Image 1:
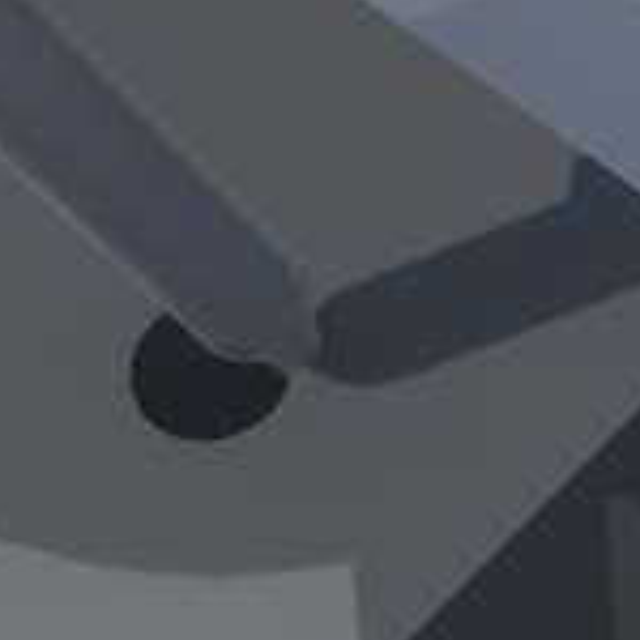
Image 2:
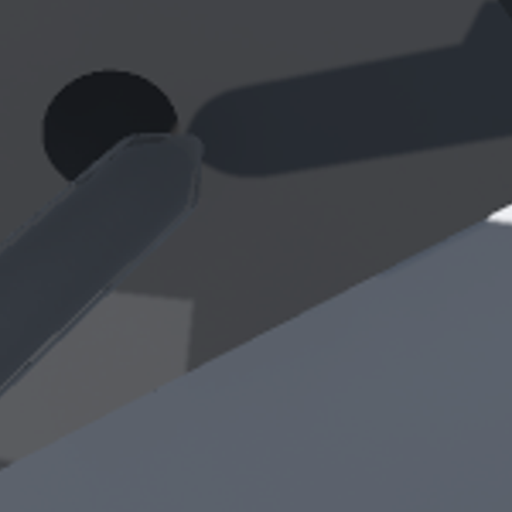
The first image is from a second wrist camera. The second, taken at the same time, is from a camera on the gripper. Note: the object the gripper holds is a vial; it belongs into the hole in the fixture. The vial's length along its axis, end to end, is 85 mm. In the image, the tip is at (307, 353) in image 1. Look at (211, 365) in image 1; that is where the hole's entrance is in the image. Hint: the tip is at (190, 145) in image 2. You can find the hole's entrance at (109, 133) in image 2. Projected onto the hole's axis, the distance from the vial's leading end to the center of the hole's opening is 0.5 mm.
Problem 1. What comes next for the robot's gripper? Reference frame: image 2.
Swing the vial's rear end 20° right and 2° toward the camera, pivoting on its tip. Shift the vial 7.0 mm left. Then slide it straight in.
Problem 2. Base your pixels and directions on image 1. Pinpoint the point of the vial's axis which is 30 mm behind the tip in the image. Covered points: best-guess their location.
(75, 134)
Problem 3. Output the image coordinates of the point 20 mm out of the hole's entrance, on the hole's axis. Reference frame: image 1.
(155, 201)
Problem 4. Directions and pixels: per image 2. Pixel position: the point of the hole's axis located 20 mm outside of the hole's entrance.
(81, 241)
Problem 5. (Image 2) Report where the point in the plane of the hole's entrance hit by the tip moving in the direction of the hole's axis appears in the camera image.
(191, 143)
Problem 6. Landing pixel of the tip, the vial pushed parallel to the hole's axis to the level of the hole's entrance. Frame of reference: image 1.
(308, 357)
